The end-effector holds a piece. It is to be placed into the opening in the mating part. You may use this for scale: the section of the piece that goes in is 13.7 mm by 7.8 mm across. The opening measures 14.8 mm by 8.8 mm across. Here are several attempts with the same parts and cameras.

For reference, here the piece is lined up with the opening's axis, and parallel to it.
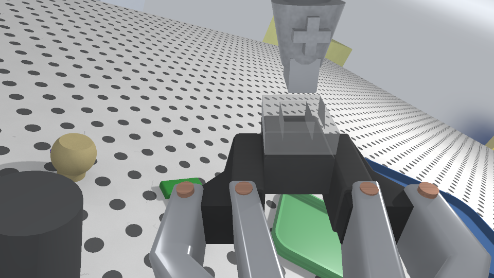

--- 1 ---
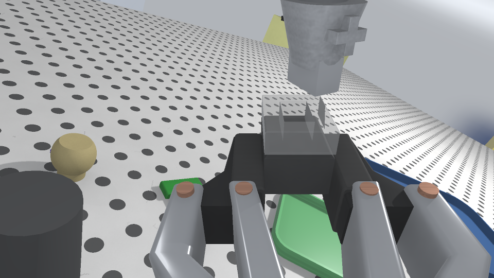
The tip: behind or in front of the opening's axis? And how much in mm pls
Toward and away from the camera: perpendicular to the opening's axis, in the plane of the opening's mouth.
in front, 1.7 mm
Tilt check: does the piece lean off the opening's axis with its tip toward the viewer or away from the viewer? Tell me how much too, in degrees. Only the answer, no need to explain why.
away, 0.4°
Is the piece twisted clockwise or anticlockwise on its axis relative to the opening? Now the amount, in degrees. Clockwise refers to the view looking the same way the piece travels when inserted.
anticlockwise, 26.2°
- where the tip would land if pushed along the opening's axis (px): (308, 113)

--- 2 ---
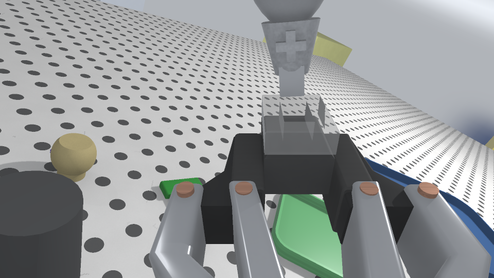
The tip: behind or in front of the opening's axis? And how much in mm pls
behind, 11.4 mm
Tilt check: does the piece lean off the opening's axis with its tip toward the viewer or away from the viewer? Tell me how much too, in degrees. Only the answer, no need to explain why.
toward, 6.4°
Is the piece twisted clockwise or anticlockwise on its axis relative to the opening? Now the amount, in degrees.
clockwise, 7.0°
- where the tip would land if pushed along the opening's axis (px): (291, 95)

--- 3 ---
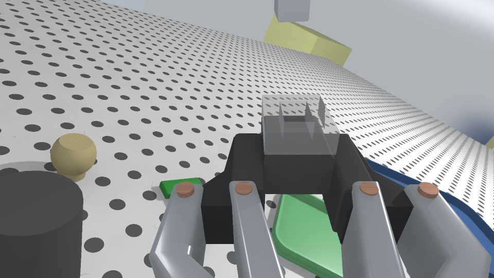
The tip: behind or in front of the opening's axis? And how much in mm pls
behind, 2.7 mm
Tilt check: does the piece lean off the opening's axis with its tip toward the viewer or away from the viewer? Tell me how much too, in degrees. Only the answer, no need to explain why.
away, 2.4°
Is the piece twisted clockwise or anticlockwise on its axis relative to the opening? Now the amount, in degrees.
0.0°
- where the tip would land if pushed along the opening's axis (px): (284, 106)

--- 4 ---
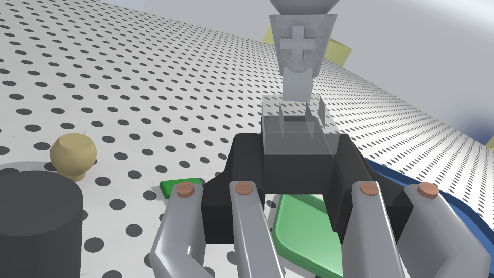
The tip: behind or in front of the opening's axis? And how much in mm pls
behind, 0.2 mm
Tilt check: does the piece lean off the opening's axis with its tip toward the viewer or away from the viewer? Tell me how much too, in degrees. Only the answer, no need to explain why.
toward, 7.5°
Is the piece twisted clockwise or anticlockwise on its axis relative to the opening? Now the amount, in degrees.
clockwise, 14.1°
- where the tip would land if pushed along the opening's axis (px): (296, 110)
